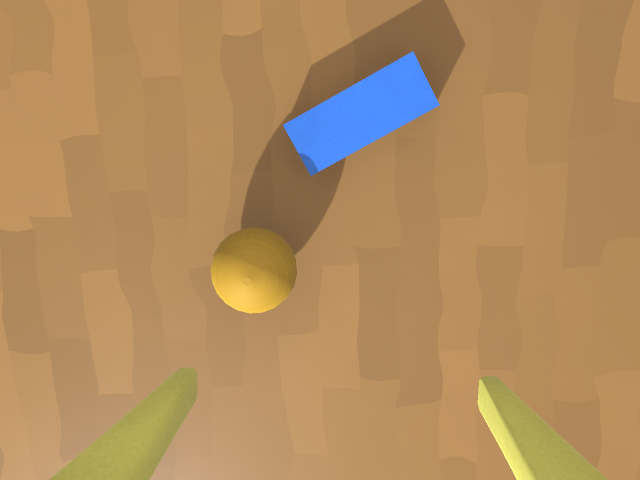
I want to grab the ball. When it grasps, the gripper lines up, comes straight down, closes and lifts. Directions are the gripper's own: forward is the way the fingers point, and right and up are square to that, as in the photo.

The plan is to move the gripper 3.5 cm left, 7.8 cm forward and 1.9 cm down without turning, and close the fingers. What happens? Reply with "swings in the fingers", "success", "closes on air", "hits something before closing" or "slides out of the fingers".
closes on air

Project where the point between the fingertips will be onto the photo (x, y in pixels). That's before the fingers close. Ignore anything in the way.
(245, 336)
